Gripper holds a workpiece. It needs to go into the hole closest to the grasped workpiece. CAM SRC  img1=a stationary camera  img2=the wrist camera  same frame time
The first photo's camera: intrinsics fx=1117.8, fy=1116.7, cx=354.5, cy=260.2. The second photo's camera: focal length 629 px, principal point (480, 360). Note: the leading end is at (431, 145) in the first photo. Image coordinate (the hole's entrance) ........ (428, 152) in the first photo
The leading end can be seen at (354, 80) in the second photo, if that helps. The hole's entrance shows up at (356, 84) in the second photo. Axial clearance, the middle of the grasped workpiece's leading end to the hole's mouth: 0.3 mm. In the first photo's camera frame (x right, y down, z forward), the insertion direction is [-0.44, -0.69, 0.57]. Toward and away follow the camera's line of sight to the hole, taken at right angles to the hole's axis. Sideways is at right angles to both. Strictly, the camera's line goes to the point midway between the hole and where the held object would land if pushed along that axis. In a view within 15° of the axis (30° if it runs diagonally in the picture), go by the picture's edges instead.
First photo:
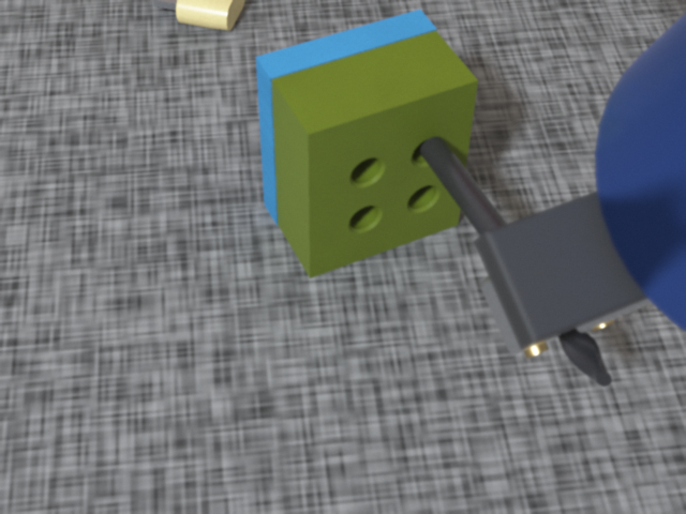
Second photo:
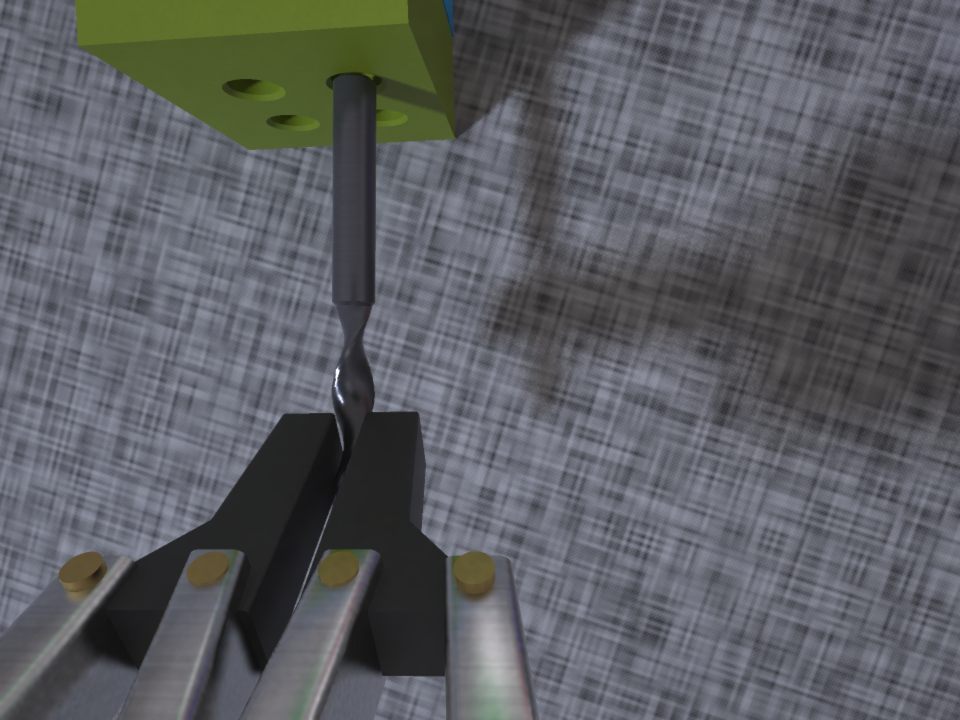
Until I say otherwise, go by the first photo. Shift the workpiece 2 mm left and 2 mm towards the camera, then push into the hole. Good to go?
No. That move goes the wrong way. Swing the workpiece's rear end 3° away from the camera, pivoting on its leading end. Shift the workpiece 2 mm left and 2 mm away from the camera. Then push it straight in.
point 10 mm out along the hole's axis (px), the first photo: (447, 177)
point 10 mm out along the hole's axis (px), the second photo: (359, 145)
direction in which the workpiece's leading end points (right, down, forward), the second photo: [0.01, -1.00, -0.02]
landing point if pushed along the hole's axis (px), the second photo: (354, 78)
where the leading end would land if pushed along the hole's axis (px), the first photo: (430, 144)

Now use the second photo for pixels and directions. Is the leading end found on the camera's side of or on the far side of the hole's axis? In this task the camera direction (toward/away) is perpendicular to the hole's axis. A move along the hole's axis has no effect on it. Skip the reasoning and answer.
camera's side

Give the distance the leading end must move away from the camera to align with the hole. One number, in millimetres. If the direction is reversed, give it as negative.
+3
